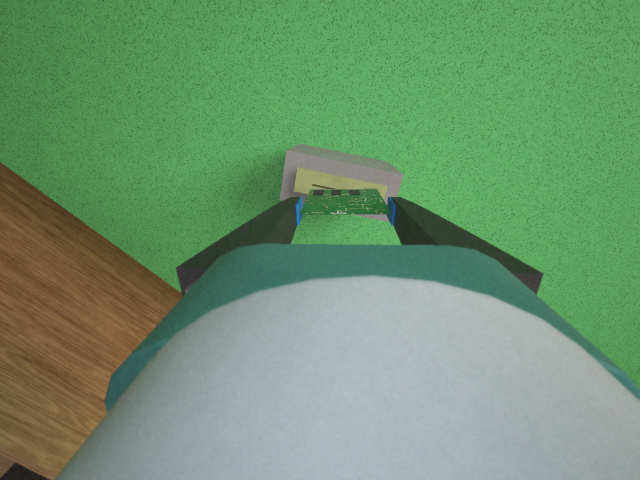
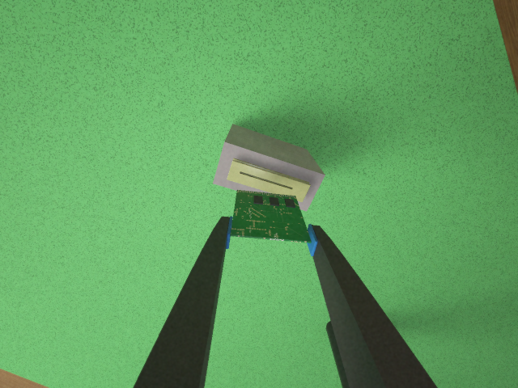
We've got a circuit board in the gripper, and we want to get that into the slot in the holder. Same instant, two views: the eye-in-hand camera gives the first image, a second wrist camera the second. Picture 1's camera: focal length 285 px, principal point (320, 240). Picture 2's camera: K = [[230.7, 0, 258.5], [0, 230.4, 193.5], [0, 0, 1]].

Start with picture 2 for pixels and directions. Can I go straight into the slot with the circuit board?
No. Twist the circuit board 12° clockwise, as seen from its rear end. Shift the circuit board 1.7 mm right and 5.0 mm closer to the camera. Then slide it straight in.
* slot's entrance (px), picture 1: (342, 191)
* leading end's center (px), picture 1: (343, 189)
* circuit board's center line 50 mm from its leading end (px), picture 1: (344, 205)
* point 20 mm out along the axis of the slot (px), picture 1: (342, 196)
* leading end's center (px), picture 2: (266, 193)
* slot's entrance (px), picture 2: (266, 180)
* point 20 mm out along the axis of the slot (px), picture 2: (267, 189)
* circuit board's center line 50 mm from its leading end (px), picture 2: (269, 223)
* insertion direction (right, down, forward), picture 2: [-0.02, -0.46, 0.89]
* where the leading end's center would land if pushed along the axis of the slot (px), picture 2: (265, 185)
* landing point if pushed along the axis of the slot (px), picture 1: (343, 185)
